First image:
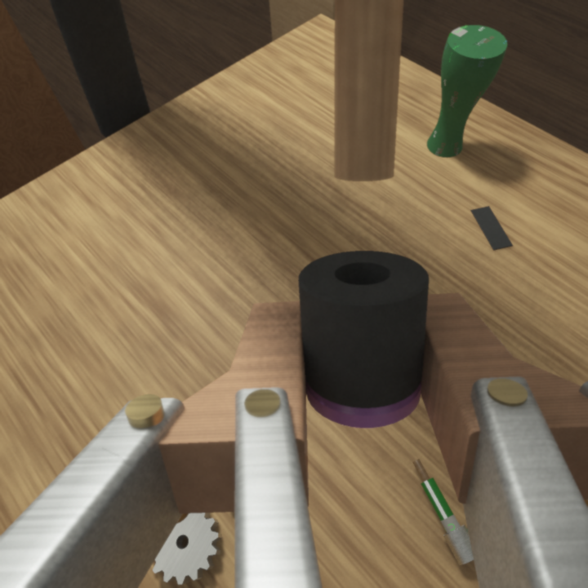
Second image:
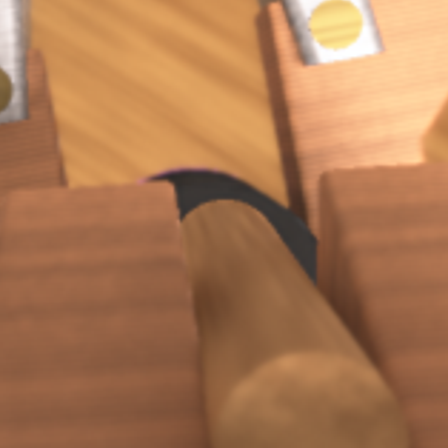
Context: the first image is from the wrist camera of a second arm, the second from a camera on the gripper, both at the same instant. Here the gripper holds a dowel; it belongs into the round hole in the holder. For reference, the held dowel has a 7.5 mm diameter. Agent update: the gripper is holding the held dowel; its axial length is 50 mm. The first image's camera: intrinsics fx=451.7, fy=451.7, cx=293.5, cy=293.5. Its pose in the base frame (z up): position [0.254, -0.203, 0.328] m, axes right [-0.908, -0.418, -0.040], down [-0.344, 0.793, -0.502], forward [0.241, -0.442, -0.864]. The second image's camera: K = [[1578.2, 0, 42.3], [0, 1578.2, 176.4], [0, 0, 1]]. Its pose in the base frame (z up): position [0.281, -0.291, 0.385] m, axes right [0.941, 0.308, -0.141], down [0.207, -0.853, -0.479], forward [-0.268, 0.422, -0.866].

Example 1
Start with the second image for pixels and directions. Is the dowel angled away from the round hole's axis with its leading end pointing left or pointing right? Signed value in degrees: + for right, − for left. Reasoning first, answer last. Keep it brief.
Leading end at (224, 252)
30 mm back along its center line: (264, 342)
If it were straight, that would be at (278, 320)
The difference has a component of 13.6 px left
At about 19.59 px/mm, that's 13.6 / 19.59 = 0.7 mm
Its back end leans asin(0.7 / 30) = 1° that way, so its leading end points right
=> 1

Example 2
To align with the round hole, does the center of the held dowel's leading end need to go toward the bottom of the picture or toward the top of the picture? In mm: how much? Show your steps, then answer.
Leading end at (224, 252), round hole at (212, 307)
Gap along the axis ≈ 16.5 mm
Pushed straight in, it lands at (205, 229)
Its miss has a component of 78.5 px toward the top of the picture
Scale that way ≈ 12.31 px/mm
Offset = 78.5 / 12.31 = 6.4 mm
=> 6.4 mm down

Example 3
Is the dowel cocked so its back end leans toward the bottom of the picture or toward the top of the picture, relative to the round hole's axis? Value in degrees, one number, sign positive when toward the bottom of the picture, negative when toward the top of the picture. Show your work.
Leading end at (224, 252)
30 mm back along its center line: (264, 342)
If it were straight, that would be at (278, 320)
The difference has a component of 22.2 px toward the bottom of the picture
At about 19.35 px/mm, that's 22.2 / 19.35 = 1.1 mm
Its back end leans asin(1.1 / 30) = 2° that way, so its leading end points toward the top of the picture
=> 2
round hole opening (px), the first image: (362, 273)
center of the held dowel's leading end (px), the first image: (363, 175)
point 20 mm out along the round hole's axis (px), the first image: (362, 140)
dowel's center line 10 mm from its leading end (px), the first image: (366, 90)
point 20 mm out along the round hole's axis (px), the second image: (236, 351)
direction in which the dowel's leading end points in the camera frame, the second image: [0.05, -0.11, 0.99]
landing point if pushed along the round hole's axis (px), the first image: (363, 291)
